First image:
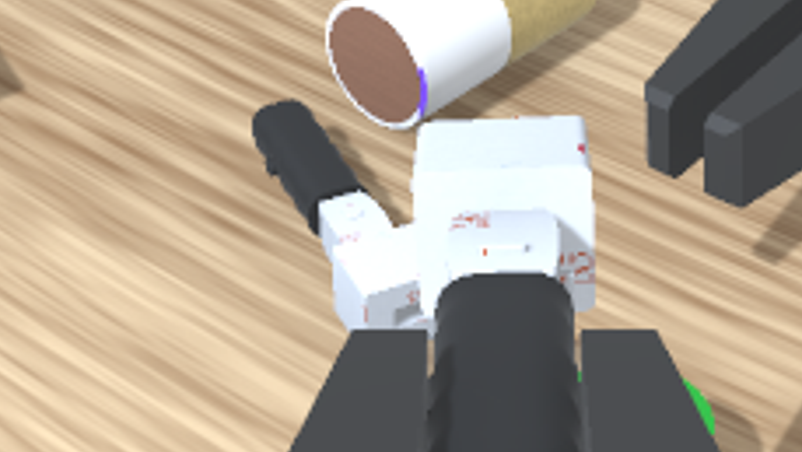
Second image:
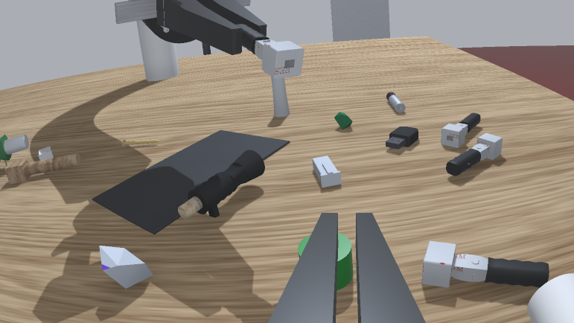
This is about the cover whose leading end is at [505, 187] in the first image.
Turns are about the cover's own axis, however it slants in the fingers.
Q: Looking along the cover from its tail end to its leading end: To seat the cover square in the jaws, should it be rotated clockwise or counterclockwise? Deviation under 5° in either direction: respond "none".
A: none
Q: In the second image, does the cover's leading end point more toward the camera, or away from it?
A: Toward
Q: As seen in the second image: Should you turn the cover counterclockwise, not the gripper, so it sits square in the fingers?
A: Yes
